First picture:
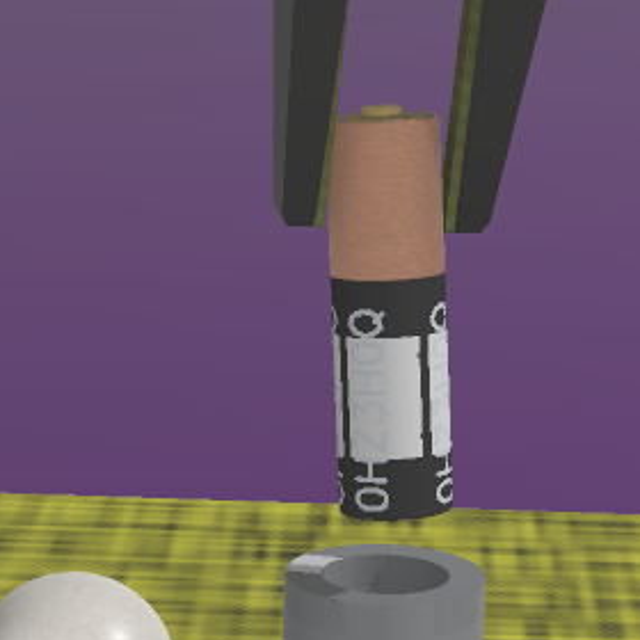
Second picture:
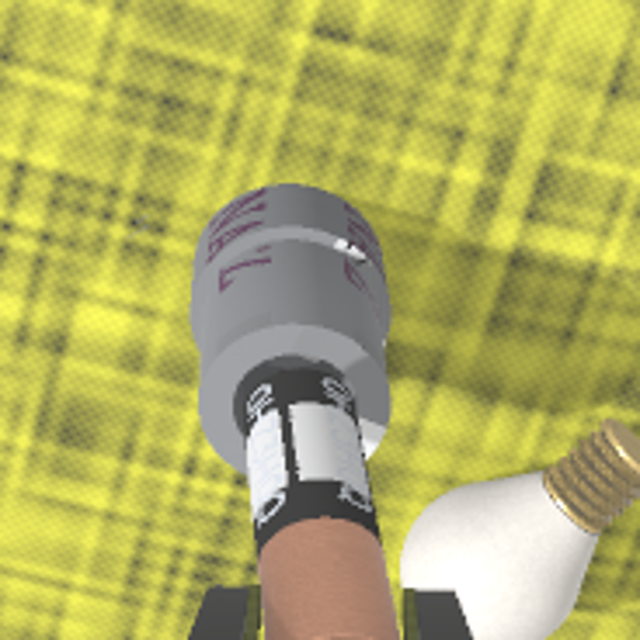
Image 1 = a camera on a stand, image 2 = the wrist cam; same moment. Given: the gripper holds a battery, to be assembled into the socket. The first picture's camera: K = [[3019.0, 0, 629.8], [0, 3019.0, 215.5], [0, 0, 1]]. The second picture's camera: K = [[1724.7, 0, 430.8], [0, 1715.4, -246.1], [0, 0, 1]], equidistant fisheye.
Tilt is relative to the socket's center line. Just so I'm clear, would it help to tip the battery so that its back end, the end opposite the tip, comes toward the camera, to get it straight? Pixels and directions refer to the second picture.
Yes
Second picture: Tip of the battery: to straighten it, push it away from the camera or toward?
Away
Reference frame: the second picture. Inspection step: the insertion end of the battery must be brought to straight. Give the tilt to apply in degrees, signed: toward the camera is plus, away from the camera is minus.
-6°
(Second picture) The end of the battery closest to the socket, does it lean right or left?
It leans left.
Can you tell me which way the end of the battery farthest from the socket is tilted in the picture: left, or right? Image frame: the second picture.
Right
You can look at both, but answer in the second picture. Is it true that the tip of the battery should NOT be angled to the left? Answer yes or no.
yes
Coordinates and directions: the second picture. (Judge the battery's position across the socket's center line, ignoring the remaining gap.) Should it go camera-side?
No.
